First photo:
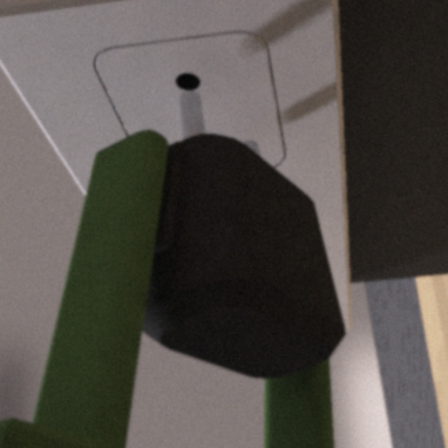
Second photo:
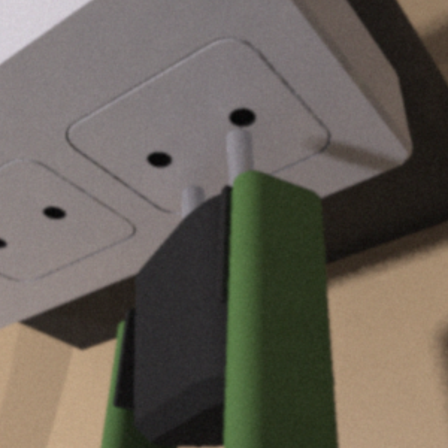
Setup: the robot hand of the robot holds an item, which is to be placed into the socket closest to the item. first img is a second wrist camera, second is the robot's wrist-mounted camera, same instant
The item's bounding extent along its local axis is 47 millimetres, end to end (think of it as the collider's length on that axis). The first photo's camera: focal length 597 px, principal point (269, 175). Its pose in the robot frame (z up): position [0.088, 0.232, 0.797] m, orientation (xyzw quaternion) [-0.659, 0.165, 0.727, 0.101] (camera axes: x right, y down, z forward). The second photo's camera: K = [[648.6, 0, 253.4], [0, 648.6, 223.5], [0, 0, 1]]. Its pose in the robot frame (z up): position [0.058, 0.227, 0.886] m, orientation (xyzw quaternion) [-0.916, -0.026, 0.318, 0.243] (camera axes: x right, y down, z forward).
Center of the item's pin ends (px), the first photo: (220, 122)
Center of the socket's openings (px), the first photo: (199, 115)
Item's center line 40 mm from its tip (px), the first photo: (247, 307)
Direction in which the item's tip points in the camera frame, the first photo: [-0.16, -0.78, 0.60]
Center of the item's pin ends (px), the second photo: (214, 163)
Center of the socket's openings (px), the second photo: (199, 139)
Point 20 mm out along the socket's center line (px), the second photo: (195, 231)
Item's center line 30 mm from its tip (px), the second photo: (223, 319)
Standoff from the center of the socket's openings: 3 mm
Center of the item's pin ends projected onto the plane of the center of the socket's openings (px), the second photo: (215, 152)
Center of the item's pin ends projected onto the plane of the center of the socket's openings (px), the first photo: (220, 113)
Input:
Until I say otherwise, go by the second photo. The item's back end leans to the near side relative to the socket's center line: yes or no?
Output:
No
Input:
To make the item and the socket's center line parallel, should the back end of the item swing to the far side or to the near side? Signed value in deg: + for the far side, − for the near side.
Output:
-6
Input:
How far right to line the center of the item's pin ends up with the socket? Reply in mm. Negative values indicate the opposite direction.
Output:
-3
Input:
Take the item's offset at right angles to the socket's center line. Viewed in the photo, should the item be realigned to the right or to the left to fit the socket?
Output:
Left
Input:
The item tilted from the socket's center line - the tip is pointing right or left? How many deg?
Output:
Left, 4°
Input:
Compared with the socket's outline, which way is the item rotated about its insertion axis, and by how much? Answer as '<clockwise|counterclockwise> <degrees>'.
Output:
counterclockwise 27
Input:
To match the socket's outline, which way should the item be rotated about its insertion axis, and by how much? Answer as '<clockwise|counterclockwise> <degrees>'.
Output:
clockwise 27
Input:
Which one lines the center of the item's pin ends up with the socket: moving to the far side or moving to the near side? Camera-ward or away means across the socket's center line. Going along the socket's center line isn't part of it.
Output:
Near side
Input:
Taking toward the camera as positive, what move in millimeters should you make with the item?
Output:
3 mm
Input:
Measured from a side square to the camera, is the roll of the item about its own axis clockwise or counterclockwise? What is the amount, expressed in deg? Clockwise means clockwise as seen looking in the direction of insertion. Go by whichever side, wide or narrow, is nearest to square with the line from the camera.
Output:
Clockwise, 28°
